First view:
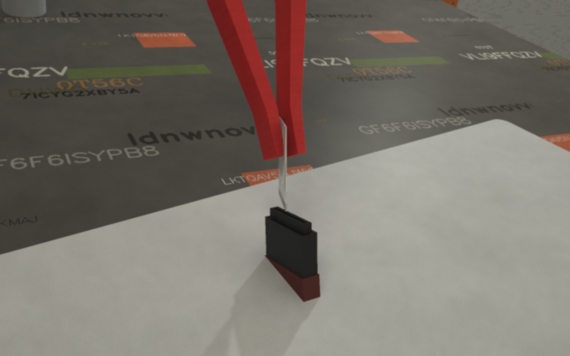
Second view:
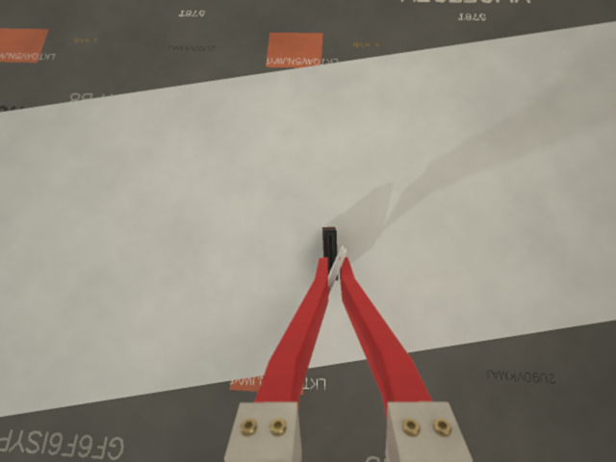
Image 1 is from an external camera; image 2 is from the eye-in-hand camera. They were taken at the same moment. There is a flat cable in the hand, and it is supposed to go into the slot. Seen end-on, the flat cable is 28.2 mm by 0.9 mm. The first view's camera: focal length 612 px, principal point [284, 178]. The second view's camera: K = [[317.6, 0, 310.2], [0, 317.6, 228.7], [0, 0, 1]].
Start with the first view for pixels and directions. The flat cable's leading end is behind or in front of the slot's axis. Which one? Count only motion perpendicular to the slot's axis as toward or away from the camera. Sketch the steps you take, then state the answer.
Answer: Tip at [282, 202], slot at [289, 215]
Gap along the axis ≈ 5.8 mm
Pushed straight in, it lands at [283, 212]
Its miss has a component of 2.3 px away from the viewer
Scale that way ≈ 0.62 px/mm
Offset = 2.3 / 0.62 = 3.7 mm
Answer: behind
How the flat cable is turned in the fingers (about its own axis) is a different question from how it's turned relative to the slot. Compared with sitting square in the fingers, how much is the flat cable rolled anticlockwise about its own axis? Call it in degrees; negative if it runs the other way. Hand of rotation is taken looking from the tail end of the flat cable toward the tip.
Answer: -25
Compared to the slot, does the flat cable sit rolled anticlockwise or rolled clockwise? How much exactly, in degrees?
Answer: clockwise, 25°
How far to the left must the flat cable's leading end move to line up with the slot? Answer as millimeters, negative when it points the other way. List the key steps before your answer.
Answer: Tip at [282, 202], slot at [289, 215]
Gap along the axis ≈ 5.8 mm
Pushed straight in, it lands at [283, 212]
Its miss has a component of 6.8 px to the left
Scale that way ≈ 1.92 px/mm
Offset = 6.8 / 1.92 = 3.5 mm
Answer: -3.5
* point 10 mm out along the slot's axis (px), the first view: [289, 196]
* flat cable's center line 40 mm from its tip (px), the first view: [282, 126]
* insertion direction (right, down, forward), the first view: [0.02, 0.96, 0.26]
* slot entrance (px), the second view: [331, 256]
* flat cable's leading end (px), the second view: [333, 264]
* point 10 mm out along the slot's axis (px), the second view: [332, 258]
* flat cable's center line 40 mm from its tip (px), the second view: [336, 273]
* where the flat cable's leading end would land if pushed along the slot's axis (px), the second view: [333, 263]
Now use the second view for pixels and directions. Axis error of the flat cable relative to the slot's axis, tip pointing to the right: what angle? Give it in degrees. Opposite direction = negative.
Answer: 0
